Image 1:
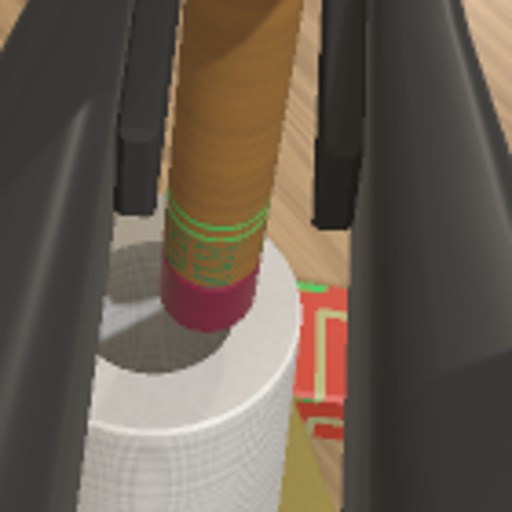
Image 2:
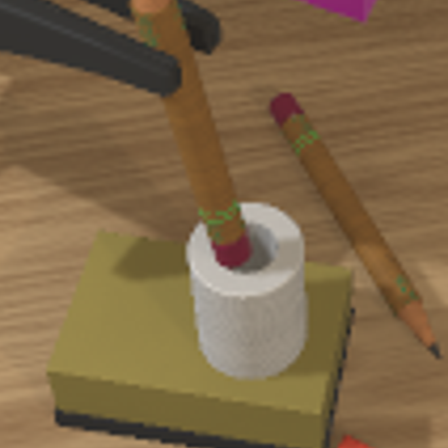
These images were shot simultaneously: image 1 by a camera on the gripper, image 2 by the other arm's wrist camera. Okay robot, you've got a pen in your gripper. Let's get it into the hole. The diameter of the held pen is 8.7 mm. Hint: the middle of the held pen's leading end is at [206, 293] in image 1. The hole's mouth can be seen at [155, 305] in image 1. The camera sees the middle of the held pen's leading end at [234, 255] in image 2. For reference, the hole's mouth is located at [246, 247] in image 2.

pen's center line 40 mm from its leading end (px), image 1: [239, 36]
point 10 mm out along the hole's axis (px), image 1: [158, 235]
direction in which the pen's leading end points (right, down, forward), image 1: [-0.13, 0.65, 0.75]
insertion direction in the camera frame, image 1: [-0.10, 0.76, 0.64]
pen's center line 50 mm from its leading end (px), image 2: [184, 99]
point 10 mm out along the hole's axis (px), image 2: [244, 221]
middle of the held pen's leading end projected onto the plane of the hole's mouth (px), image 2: [235, 261]
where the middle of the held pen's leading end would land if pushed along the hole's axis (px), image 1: [205, 309]
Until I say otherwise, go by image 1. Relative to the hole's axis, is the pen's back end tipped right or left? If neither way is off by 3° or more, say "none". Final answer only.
none
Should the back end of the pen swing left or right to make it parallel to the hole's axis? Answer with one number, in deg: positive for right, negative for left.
-1
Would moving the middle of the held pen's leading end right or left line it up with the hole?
left
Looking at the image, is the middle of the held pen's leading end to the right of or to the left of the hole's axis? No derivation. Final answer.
right
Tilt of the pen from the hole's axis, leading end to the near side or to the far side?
far side
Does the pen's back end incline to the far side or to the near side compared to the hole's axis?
near side
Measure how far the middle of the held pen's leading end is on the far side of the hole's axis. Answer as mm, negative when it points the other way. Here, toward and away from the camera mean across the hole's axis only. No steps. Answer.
0
